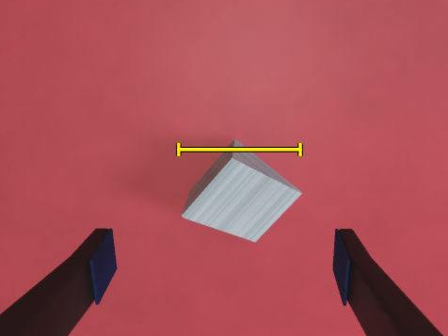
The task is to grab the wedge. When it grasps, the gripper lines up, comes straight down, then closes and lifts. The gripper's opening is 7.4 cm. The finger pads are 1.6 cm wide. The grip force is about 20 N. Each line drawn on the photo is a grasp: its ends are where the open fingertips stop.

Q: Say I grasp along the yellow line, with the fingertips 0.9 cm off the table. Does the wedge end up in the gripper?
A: No.
